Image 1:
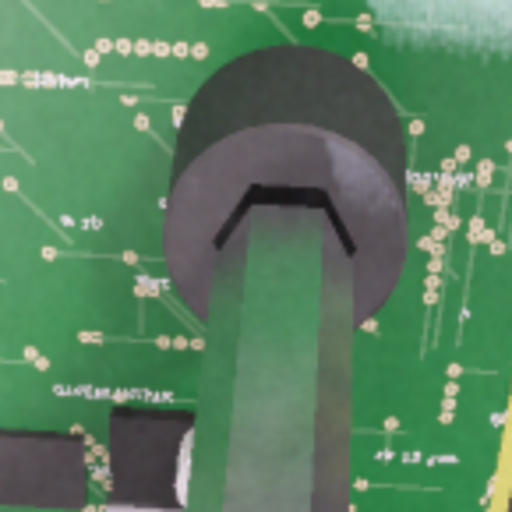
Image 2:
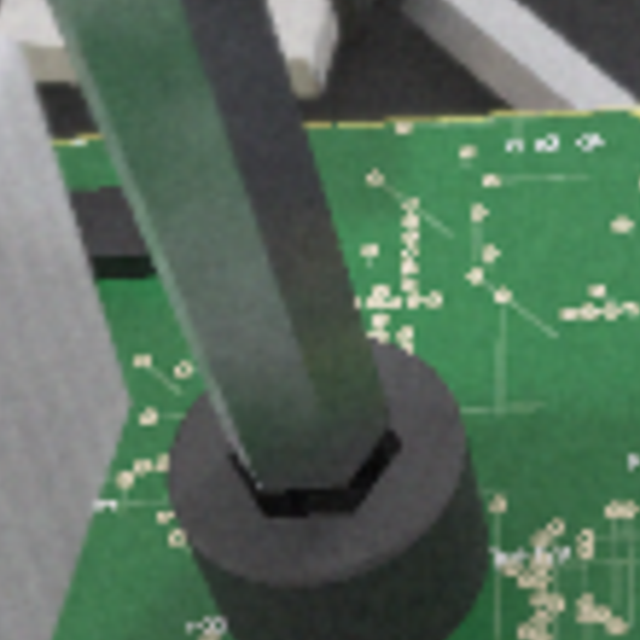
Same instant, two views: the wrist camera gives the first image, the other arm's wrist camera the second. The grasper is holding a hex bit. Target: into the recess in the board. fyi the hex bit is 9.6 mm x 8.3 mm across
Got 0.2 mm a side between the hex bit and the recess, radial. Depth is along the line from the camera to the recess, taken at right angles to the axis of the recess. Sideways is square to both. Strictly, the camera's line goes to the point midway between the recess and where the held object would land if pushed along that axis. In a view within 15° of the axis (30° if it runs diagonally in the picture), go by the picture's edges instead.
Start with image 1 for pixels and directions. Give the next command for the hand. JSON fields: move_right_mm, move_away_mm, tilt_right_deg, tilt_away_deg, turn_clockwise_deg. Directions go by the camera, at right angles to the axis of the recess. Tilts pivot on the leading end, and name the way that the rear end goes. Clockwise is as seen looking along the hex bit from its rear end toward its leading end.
{"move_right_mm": -0.1, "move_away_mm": 0.1, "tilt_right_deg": 0, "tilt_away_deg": -1, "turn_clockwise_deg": 0}

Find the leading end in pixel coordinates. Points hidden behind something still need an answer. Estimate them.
(284, 257)

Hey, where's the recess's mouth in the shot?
(284, 245)

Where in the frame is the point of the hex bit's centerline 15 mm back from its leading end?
(275, 381)

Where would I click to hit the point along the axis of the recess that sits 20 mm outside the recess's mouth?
(273, 409)

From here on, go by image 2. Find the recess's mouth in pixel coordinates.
(315, 450)

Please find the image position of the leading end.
(310, 431)

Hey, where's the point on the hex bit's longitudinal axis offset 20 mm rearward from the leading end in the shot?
(234, 219)

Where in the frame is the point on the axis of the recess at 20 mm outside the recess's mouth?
(243, 240)

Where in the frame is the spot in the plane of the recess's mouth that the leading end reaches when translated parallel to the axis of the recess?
(316, 448)

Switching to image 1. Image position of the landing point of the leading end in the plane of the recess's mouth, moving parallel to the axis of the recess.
(285, 244)
